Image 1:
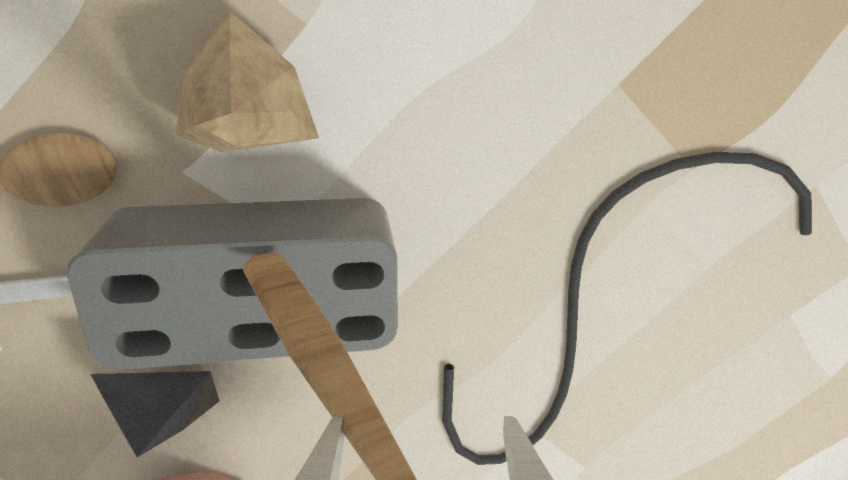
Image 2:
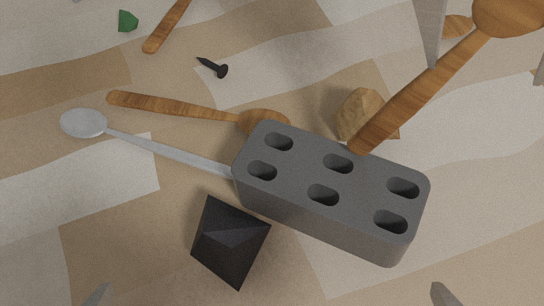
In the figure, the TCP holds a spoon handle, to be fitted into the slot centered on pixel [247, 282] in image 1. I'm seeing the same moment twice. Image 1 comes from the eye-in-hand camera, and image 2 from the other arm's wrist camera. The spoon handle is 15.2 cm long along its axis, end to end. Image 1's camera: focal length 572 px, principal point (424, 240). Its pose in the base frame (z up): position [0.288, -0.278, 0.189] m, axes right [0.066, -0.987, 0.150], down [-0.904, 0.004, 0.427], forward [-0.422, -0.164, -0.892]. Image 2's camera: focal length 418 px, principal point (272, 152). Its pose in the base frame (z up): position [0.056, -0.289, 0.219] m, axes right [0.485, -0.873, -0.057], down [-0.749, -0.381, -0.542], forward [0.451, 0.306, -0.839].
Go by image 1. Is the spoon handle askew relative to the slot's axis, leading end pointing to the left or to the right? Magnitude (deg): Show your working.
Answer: Leading end at (261, 259)
50 mm back along its center line: (307, 335)
If it were straight, that would be at (241, 345)
The difference has a component of 62.1 px to the right
At about 3.75 px/mm, that's 62.1 / 3.75 = 16.6 mm
Its rear end leans asin(16.6 / 50) = 19° that way, so its leading end points to the left
So: left, 19°

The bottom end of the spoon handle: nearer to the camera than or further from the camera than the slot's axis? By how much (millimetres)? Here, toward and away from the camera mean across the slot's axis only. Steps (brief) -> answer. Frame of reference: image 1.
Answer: Image 1: leading end at (261, 259), slot at (247, 282)
Image 2: leading end at (354, 150), slot at (337, 163)
Let g be the gap along the axis, d the offset away from image 1's camera, and s the offset to the right in image 1
s ≈ 2.7 mm
In image 1 it looks -8.6 mm out along the axis: 0.5 g + 0.86 d - 0.01 s = -8.6
In image 2 it looks 9.1 mm out along the axis: 0.53 g - 0.72 d - 0.45 s = 9.1
Solving: g = 3.3 mm, d = -11.9 mm
So: nearer, 11.9 mm
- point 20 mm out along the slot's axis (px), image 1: (239, 312)
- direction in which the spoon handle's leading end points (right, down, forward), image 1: [-0.48, -0.39, 0.79]
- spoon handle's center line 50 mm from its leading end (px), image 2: (397, 111)
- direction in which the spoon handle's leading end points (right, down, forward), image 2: [-0.25, 0.38, 0.89]
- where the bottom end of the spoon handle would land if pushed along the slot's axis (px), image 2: (353, 153)
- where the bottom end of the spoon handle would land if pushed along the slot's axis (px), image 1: (262, 255)

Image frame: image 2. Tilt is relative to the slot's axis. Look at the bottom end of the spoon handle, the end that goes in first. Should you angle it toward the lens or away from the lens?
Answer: toward
